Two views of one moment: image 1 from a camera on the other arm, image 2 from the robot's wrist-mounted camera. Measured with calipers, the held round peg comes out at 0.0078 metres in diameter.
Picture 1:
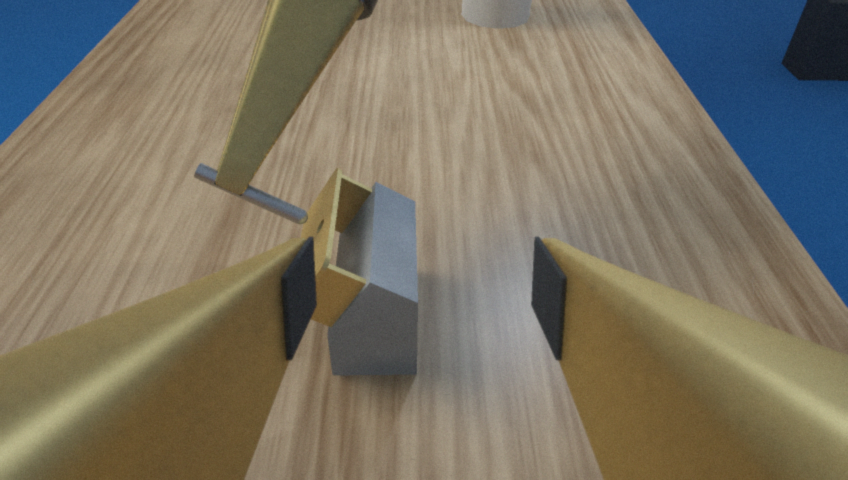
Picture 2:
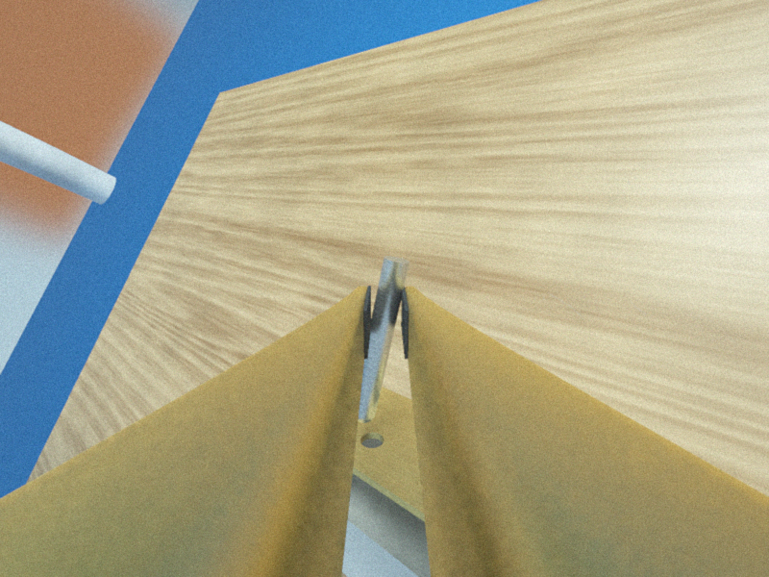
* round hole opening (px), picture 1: (320, 226)
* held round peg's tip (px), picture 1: (307, 219)
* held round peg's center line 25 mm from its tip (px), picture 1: (259, 198)
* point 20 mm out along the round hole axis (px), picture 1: (283, 209)
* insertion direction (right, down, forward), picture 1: [0.84, 0.40, 0.37]
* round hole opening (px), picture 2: (372, 440)
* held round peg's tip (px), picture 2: (362, 420)
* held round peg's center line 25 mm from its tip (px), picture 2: (376, 354)
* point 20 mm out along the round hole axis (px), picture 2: (371, 388)
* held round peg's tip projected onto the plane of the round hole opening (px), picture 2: (362, 440)
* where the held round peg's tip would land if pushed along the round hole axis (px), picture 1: (321, 226)

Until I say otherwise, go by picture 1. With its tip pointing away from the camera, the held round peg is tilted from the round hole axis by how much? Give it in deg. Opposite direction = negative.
-11.5

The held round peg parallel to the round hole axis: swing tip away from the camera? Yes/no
yes

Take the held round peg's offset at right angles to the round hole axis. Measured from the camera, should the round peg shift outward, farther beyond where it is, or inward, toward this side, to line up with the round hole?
Outward
